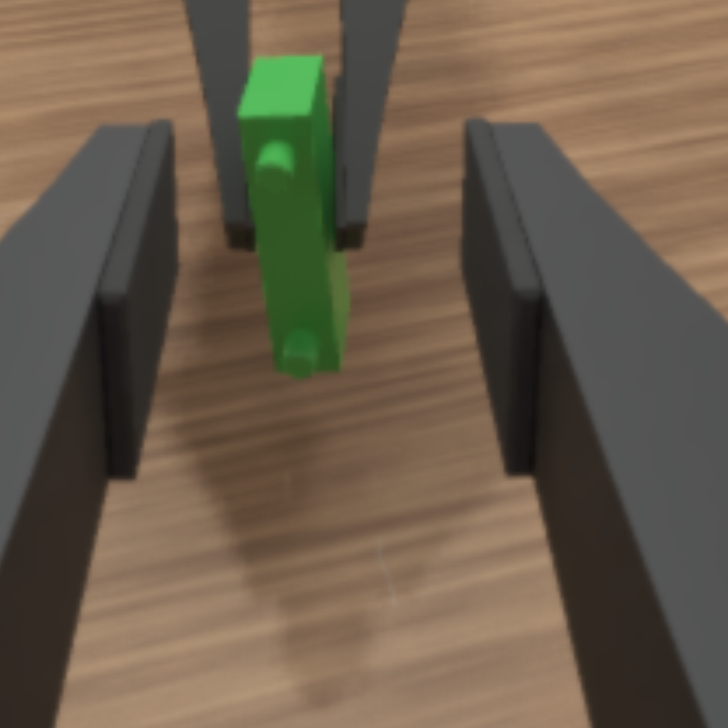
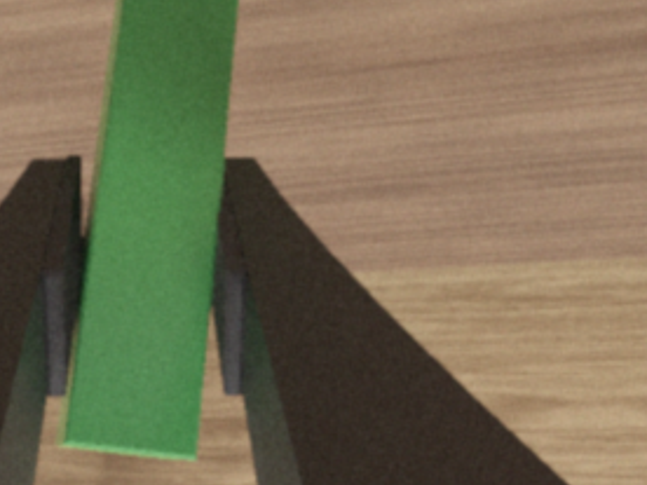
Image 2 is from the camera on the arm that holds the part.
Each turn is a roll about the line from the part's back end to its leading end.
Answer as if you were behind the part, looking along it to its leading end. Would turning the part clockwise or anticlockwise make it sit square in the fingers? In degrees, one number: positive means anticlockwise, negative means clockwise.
+7
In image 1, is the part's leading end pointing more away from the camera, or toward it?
Toward
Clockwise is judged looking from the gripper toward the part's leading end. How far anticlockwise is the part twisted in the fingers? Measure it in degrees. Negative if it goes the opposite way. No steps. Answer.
-7
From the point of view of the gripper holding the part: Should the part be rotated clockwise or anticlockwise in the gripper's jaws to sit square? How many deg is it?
7° anticlockwise
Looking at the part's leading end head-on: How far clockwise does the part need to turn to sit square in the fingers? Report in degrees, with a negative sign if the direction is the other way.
+7
